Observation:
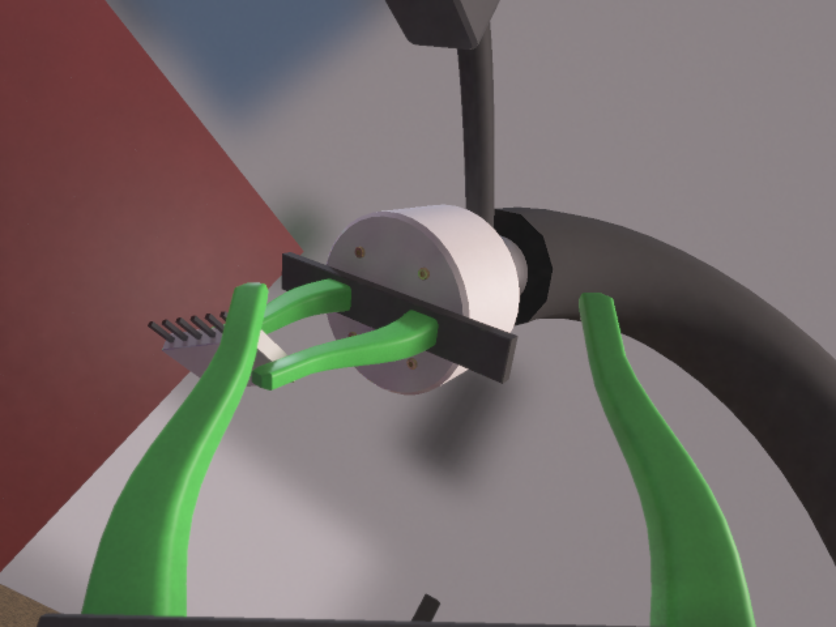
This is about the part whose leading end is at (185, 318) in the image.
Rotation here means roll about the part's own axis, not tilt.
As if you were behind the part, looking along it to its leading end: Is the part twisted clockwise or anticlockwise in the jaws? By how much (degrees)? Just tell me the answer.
clockwise, 29 degrees

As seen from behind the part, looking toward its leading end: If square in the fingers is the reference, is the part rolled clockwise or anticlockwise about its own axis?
clockwise

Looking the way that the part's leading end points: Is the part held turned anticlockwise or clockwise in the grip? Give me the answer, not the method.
clockwise
